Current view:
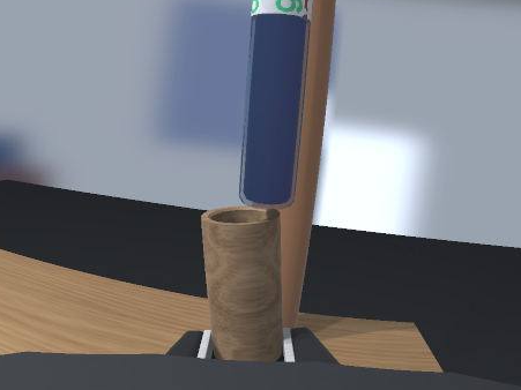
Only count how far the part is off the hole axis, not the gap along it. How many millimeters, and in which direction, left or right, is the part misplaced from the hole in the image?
5.2 mm, right
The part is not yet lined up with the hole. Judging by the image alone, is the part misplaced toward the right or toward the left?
Toward the right
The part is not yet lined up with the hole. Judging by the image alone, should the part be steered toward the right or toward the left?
Toward the left
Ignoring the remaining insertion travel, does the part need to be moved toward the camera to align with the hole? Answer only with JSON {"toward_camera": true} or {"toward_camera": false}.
{"toward_camera": false}
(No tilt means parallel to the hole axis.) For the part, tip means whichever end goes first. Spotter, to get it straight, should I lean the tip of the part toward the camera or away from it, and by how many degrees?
Toward the camera, 5°
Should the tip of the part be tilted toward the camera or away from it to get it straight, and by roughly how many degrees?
Toward the camera, 5°
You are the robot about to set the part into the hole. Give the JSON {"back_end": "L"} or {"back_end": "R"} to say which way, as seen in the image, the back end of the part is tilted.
{"back_end": "R"}
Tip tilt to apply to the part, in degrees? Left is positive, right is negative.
-6°
